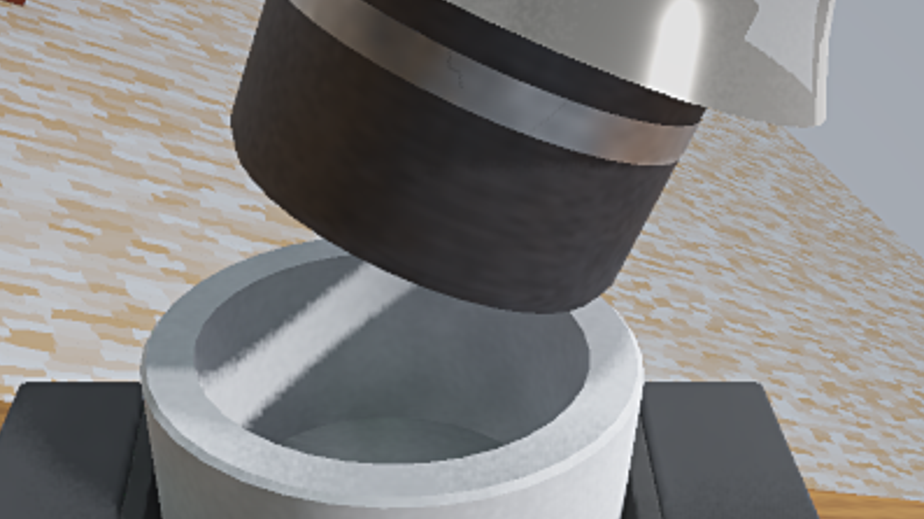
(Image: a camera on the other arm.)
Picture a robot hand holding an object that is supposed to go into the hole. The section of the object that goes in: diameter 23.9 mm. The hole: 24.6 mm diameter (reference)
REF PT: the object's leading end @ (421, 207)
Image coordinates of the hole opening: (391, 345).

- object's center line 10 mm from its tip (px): (491, 38)
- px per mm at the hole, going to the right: 16.0
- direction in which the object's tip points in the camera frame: [-0.36, 0.74, 0.56]
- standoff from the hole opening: 8.6 mm
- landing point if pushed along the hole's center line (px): (419, 335)
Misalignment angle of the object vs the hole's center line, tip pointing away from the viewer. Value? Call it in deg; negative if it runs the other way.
-5
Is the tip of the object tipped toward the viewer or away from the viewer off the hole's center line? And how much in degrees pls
toward, 5°
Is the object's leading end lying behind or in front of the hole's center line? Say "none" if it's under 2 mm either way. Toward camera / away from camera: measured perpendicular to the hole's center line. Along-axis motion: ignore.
none
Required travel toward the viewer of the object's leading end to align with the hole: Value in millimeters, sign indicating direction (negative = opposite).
1.3
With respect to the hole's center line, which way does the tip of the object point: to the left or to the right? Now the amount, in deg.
left, 21°
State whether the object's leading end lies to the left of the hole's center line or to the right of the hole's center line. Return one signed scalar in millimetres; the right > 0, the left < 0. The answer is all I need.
1.7
